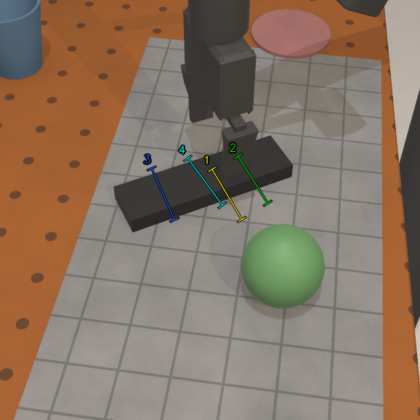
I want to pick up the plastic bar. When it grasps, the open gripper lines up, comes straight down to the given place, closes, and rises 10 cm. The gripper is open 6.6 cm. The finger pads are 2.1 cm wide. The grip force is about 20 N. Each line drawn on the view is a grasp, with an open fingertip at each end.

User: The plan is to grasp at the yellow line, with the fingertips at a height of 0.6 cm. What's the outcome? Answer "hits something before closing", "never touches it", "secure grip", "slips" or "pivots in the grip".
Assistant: hits something before closing
